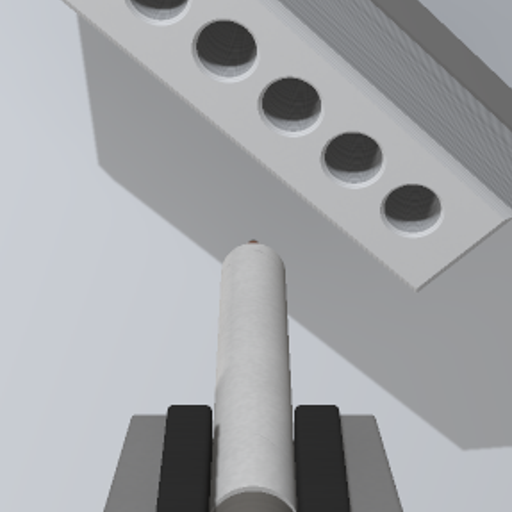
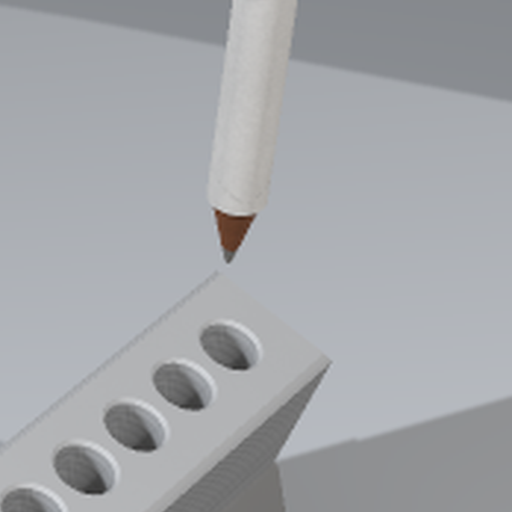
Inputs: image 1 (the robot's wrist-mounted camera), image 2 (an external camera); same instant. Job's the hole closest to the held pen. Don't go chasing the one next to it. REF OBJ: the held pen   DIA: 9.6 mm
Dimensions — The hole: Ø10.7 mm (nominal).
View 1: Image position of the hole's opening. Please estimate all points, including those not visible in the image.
(291, 107)
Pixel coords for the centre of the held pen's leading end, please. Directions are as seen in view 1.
(253, 242)
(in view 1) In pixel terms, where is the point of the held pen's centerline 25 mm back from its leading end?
(253, 306)
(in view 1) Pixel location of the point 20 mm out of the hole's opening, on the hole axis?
(278, 168)
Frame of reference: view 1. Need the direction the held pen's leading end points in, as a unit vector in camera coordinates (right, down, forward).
[0.00, -0.52, 0.85]
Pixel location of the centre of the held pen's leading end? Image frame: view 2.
(228, 261)
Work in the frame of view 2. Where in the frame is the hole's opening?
(136, 424)
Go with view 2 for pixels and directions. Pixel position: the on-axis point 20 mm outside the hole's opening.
(178, 344)
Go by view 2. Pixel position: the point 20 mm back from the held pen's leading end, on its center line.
(242, 159)
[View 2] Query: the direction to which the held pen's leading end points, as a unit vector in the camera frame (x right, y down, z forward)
[-0.09, 0.74, 0.66]
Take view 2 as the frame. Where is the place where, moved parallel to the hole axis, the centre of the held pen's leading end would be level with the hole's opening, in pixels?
(137, 432)
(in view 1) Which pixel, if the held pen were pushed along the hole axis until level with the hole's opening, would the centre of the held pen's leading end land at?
(281, 106)
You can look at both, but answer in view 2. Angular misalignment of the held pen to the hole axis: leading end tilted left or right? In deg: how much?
right, 16°
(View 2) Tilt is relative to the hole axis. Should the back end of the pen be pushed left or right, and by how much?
Right, 16°
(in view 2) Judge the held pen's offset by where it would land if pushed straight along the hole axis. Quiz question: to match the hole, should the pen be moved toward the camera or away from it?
Away from it
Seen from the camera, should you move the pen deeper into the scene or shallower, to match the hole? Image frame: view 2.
Deeper
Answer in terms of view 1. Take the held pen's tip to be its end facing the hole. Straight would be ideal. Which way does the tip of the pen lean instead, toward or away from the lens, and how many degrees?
Away from the lens, 15°
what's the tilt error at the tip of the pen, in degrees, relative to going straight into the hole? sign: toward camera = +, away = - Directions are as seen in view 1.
-15°
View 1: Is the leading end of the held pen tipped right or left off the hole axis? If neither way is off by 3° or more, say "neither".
left
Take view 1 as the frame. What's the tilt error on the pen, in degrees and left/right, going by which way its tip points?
4° left
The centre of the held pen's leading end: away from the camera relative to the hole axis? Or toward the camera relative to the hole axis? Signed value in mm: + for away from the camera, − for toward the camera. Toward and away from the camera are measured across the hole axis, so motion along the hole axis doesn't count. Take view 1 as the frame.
0.3
